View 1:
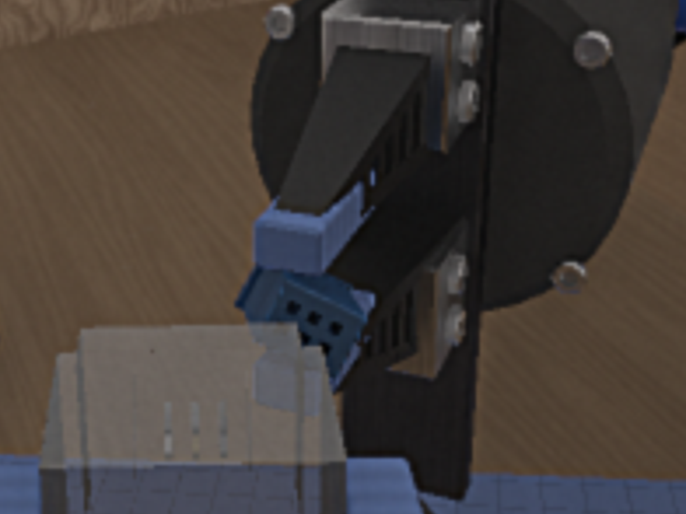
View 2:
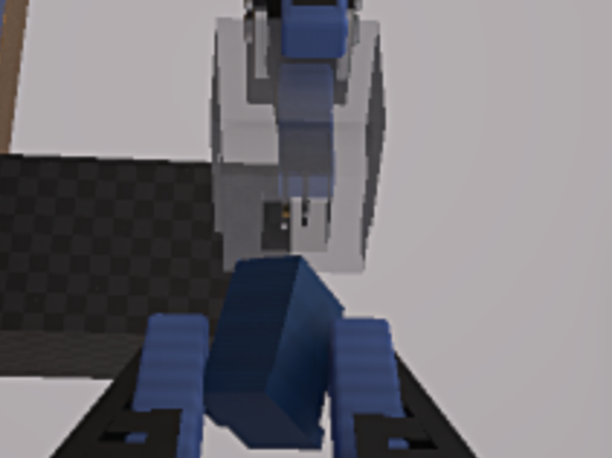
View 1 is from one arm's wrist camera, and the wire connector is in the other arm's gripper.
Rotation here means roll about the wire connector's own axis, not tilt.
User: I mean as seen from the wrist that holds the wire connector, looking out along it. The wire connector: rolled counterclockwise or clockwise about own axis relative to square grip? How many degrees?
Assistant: 29° counterclockwise
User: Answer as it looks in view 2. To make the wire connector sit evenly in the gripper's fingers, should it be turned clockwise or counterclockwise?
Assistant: clockwise
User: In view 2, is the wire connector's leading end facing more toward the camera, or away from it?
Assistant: away
